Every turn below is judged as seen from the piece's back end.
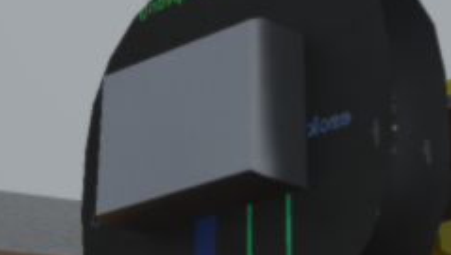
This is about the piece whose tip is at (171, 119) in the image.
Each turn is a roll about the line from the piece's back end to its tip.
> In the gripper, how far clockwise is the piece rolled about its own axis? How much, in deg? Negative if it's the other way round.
18

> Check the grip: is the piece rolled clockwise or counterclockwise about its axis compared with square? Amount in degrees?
18° clockwise
